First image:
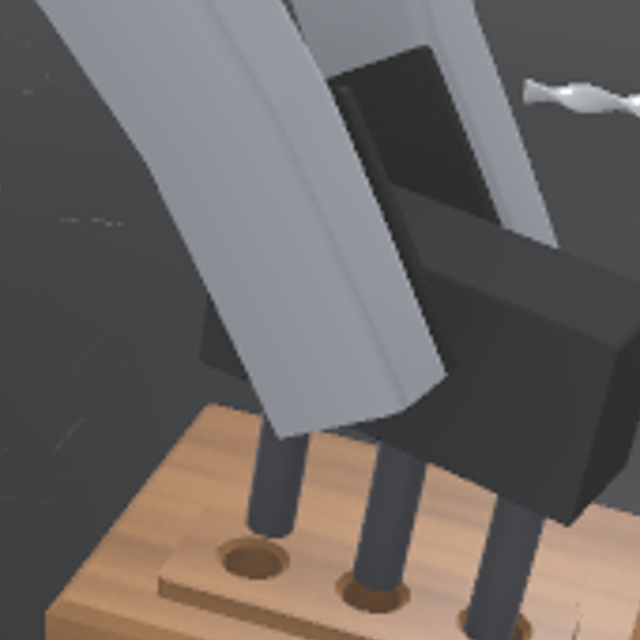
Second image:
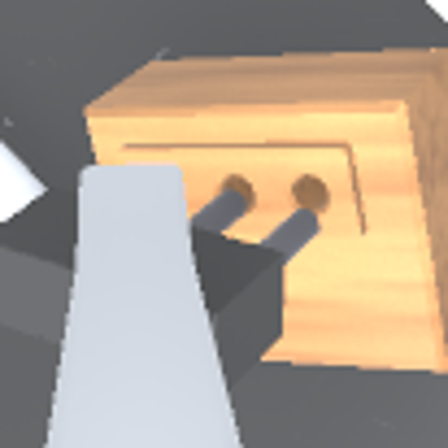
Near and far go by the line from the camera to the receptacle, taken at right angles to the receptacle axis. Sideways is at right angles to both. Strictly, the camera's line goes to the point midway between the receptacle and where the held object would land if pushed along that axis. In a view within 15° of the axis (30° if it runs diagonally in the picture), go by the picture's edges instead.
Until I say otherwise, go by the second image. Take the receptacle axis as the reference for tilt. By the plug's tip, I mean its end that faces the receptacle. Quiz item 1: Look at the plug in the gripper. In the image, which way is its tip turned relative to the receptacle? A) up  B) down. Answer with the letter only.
B
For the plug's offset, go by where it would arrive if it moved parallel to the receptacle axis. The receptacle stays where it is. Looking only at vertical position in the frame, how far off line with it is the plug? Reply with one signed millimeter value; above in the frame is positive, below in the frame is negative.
-0.9 mm
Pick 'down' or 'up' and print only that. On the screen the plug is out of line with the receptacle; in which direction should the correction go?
up
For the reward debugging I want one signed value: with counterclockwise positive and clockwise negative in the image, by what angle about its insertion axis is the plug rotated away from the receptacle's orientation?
-12°
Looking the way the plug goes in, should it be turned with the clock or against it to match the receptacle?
Against it
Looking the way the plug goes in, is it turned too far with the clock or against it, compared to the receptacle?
With it
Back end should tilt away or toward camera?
toward
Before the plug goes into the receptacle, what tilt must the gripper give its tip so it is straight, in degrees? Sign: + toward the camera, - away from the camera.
-3°
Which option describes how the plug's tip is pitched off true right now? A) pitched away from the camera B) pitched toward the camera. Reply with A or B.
B
